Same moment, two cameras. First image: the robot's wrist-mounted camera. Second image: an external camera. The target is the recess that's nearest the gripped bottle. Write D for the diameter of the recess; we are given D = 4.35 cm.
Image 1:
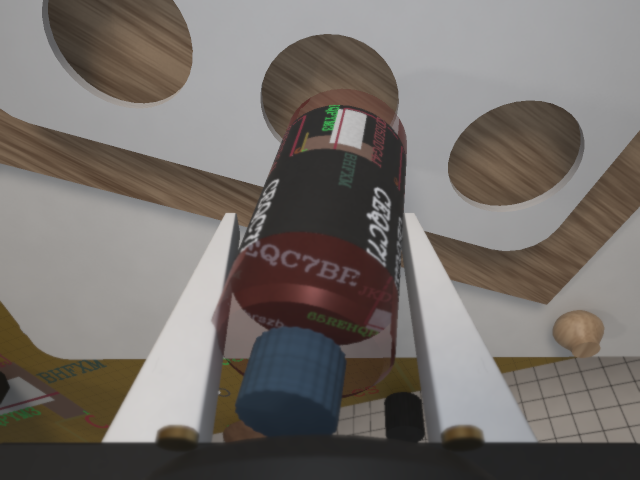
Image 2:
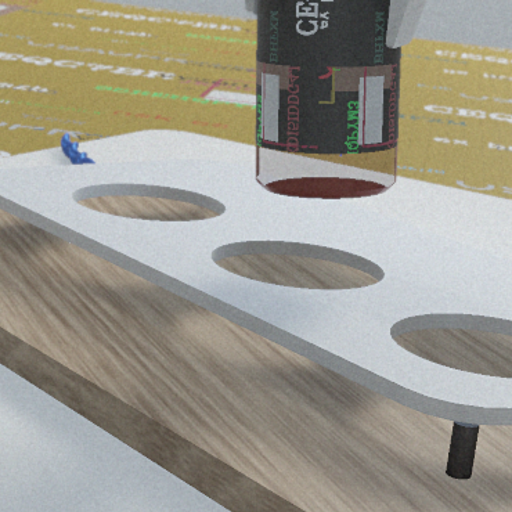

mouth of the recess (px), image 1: [329, 104]
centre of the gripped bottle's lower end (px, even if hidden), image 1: [346, 141]
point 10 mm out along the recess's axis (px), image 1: [327, 119]
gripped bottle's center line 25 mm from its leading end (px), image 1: [334, 195]
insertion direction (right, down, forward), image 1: [0.06, -0.67, 0.74]
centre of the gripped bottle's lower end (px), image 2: [325, 187]
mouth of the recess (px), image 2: [297, 263]
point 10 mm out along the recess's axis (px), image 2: [302, 224]
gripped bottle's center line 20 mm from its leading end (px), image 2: [327, 104]
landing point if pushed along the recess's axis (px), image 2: [315, 269]
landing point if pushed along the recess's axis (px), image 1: [347, 107]

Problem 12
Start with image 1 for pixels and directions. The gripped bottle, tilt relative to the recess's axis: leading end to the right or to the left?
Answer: right

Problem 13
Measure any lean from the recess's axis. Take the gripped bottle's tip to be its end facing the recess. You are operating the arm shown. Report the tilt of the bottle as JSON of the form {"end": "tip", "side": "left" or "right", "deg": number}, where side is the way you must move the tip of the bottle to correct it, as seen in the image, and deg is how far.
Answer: {"end": "tip", "side": "left", "deg": 6}

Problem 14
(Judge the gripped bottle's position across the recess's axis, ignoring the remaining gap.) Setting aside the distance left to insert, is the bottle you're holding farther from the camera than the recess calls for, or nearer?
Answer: Farther

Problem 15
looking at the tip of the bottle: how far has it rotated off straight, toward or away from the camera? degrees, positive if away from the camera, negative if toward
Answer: -2°

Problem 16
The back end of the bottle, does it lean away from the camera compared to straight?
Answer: Yes
